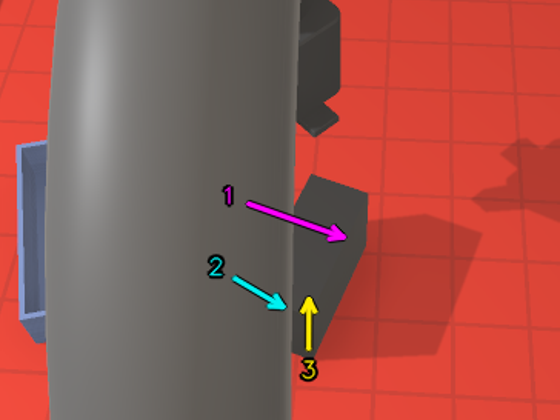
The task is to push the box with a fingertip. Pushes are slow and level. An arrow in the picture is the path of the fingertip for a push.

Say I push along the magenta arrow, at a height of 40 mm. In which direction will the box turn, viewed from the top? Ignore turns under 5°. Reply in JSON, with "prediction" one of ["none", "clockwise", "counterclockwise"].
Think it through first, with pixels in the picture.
The push goes from (248, 203) to (343, 237).
In the picture, it goes mostly right.
The center of mass is at (311, 267).
The push's line passes above the center of mass.
Pushing right, above the center of mass, turns it clockwise.
Answer: {"prediction": "clockwise"}
